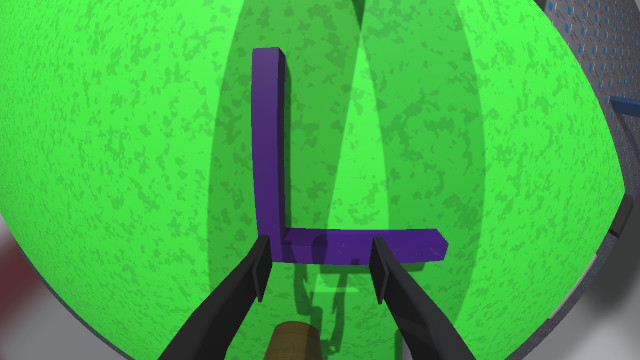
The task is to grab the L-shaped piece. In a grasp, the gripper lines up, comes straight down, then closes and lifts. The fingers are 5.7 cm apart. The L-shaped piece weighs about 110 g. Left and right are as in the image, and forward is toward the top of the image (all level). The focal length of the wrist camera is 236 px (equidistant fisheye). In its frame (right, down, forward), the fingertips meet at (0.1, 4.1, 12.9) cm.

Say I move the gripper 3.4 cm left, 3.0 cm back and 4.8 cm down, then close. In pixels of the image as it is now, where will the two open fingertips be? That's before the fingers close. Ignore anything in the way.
(246, 244) and (314, 248)

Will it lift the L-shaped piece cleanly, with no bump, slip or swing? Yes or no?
No

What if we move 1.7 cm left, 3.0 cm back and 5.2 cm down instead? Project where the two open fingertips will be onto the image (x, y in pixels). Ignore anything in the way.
(267, 243) and (336, 245)

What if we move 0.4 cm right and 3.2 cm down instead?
(285, 224) and (368, 225)

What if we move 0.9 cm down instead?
(273, 242) and (368, 244)

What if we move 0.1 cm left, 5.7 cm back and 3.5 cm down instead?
(285, 282) and (355, 283)

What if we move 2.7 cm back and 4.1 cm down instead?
(284, 248) and (358, 249)

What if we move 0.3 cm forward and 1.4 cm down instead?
(274, 234) and (367, 236)

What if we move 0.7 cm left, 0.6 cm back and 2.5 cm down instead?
(269, 236) and (353, 238)

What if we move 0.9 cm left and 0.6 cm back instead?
(258, 258) and (355, 260)
